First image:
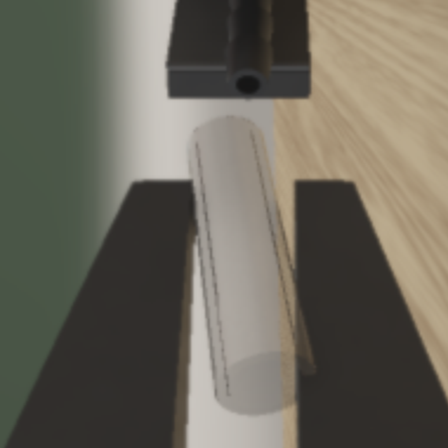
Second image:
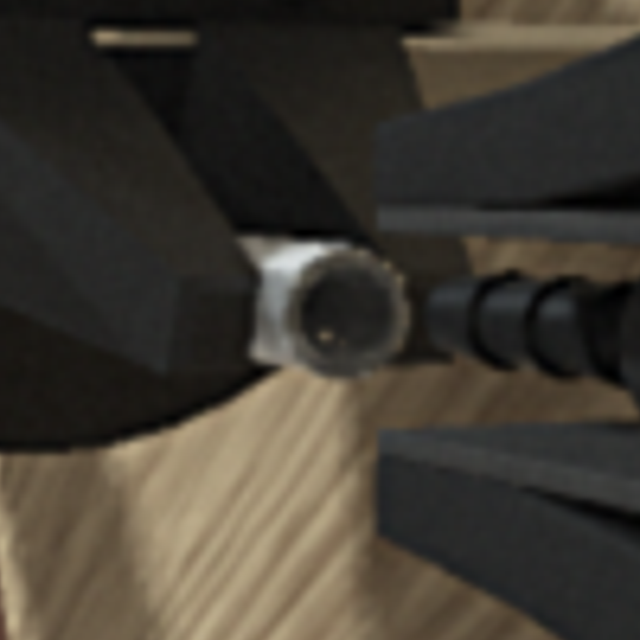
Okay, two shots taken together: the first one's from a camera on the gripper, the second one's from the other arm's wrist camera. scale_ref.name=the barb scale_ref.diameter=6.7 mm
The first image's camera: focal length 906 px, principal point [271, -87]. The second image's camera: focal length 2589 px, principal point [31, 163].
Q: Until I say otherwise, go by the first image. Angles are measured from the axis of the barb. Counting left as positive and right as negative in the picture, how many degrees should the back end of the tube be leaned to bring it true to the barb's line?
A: 9°

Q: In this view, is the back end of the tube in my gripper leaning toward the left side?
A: No

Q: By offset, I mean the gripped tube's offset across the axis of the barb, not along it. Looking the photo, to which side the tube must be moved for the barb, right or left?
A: Right

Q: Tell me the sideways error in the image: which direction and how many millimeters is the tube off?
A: Left, 2.5 mm

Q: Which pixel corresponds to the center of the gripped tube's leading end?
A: [225, 143]

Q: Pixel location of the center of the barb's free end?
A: [248, 84]

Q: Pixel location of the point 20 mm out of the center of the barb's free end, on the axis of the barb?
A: [244, 201]

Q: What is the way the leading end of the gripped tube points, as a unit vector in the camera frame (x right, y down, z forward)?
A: [-0.16, -0.49, 0.85]

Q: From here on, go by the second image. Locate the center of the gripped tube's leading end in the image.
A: [347, 314]

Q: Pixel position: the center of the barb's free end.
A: [459, 315]

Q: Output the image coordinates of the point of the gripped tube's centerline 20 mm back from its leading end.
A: [268, 299]

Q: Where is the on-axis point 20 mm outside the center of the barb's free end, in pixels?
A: [324, 300]

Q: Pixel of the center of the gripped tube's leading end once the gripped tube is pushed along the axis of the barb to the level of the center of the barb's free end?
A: [426, 324]

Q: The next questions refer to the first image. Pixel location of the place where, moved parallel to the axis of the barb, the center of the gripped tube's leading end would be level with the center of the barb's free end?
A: [229, 81]

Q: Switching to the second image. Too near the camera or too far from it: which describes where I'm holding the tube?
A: Too near the camera.

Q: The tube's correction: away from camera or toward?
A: Away from the camera.
